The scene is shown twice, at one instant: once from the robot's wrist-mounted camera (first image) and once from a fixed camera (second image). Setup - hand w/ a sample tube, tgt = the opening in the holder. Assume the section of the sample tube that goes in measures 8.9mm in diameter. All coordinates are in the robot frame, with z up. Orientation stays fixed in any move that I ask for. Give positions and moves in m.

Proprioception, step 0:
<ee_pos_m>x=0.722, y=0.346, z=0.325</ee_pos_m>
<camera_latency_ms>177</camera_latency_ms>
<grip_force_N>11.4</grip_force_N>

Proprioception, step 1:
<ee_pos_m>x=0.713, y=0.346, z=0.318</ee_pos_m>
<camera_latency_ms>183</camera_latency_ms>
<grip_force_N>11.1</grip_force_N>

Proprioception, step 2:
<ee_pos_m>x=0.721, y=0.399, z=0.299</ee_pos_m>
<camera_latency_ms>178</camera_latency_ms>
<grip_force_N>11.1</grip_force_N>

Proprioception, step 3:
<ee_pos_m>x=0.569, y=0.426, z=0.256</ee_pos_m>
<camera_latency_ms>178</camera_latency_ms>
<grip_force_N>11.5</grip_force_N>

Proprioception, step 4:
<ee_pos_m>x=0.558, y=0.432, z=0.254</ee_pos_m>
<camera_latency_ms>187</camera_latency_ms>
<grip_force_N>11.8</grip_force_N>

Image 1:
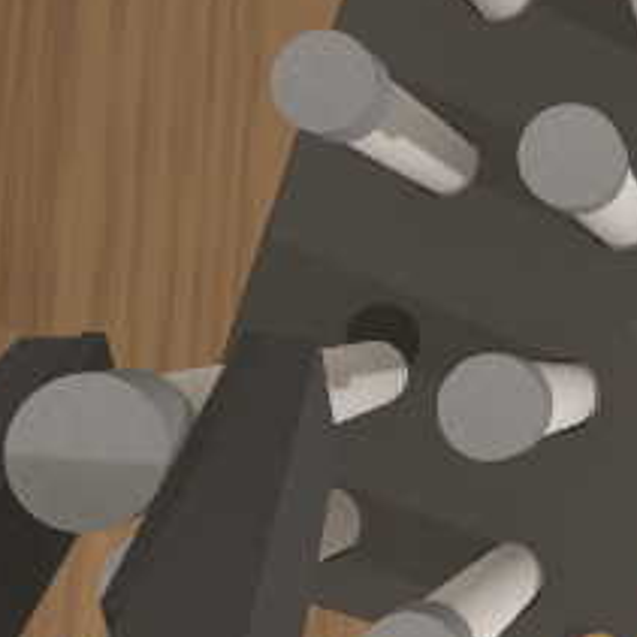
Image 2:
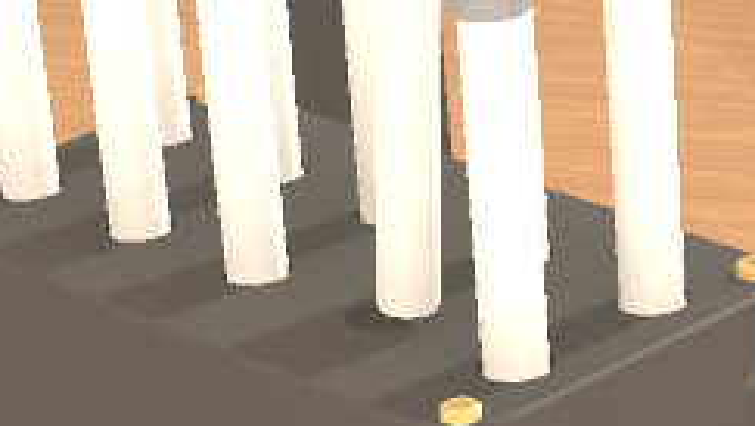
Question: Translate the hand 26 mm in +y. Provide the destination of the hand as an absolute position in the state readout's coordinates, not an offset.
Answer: x=0.558, y=0.458, z=0.254
